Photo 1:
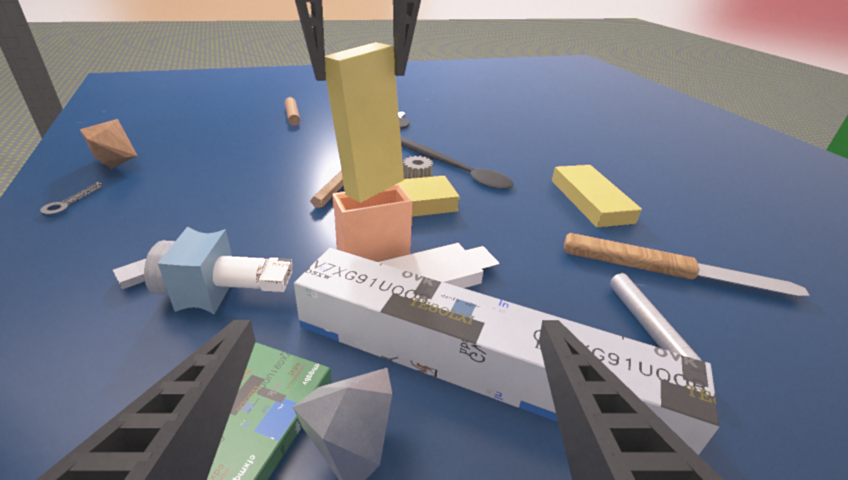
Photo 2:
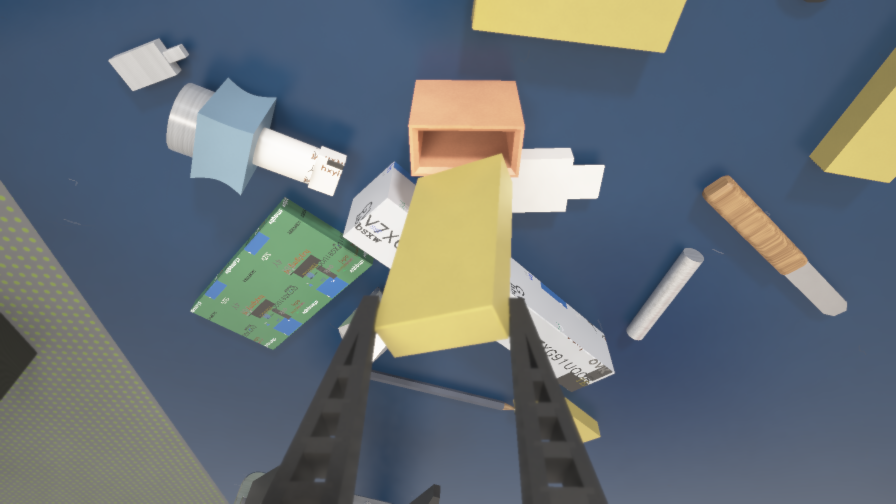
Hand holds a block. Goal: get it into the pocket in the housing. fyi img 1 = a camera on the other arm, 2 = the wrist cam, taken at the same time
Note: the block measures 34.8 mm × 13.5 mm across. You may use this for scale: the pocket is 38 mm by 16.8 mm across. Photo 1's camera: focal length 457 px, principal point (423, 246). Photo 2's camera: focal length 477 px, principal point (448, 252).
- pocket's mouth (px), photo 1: (372, 197)
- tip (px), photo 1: (375, 188)
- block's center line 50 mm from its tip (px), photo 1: (365, 106)
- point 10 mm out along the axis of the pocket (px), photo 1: (372, 183)
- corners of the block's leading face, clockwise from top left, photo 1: (346, 195), (389, 175), (402, 181), (360, 202)
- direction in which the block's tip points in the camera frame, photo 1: [0.05, 0.81, 0.59]
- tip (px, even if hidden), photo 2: (465, 179)
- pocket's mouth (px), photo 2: (465, 152)
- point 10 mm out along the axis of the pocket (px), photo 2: (465, 165)
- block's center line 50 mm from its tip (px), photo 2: (450, 264)
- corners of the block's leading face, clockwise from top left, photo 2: (420, 178), (500, 154), (510, 181), (432, 203)
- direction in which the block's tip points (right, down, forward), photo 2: [0.12, -0.65, 0.75]
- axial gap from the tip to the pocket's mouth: 10 mm
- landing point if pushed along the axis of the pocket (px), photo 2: (464, 166)
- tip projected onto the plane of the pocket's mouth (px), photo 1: (375, 202)

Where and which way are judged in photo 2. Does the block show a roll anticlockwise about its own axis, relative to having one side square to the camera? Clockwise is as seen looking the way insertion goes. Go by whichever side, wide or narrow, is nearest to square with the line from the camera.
yes

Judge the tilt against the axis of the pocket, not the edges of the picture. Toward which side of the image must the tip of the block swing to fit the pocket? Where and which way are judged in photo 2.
Left

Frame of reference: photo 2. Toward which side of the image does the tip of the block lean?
Right

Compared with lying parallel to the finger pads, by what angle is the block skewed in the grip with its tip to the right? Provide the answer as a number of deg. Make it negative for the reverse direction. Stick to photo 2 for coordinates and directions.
+5.6

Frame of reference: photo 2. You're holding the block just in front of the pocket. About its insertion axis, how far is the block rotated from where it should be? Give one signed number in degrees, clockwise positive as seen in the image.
-22.6°

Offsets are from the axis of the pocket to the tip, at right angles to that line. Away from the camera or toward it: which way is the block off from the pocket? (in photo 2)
away

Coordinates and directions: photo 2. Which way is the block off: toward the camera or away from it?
Away from the camera, 7 mm.

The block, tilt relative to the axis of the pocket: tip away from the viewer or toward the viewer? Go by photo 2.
away

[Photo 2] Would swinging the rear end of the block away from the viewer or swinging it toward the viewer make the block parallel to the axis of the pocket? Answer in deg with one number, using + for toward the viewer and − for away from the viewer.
-1.9

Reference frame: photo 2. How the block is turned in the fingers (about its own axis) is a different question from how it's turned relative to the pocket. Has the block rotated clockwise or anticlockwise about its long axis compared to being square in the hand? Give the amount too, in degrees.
anticlockwise, 22.5°

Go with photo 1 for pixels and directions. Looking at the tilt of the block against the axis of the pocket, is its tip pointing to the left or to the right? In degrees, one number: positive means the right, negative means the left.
+5.8

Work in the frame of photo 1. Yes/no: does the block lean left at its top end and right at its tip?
yes

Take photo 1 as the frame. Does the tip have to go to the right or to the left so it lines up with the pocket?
left

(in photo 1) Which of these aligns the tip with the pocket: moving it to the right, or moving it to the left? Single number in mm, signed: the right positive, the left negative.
-2
